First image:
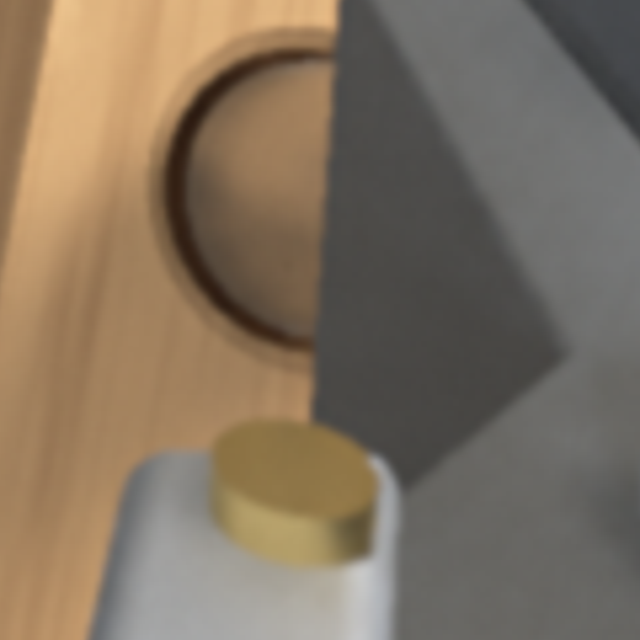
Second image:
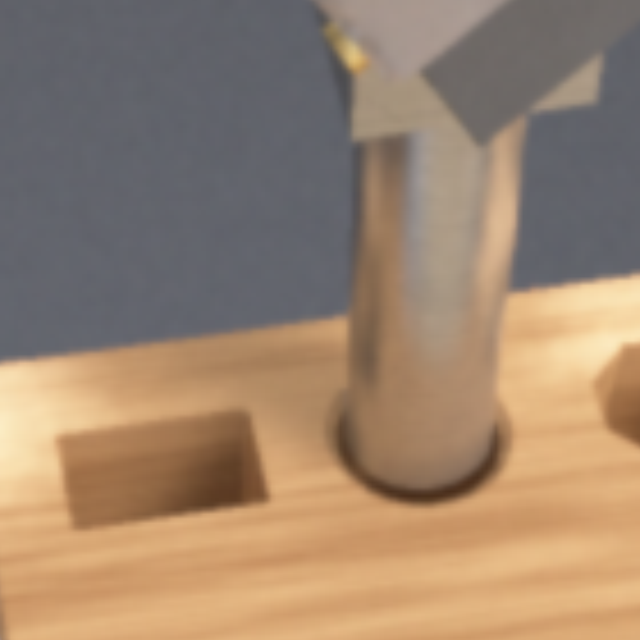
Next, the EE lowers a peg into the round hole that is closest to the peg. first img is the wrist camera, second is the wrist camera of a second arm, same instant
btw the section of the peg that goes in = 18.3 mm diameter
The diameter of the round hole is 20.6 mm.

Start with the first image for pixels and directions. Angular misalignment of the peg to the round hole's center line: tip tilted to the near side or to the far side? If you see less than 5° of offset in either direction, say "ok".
ok

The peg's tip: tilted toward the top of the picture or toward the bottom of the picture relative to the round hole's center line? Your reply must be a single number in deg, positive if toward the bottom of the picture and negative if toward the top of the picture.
-2
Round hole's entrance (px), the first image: (315, 198)
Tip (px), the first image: (318, 199)
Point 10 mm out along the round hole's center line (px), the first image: (357, 194)
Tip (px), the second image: (418, 429)
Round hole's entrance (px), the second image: (418, 431)
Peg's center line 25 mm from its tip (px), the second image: (428, 296)
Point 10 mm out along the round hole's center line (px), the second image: (425, 379)
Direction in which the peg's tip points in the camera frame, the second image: [0.06, 0.52, 0.85]
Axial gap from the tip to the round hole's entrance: 1 mm
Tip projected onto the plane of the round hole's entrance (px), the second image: (418, 432)
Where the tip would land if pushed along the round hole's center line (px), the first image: (315, 199)
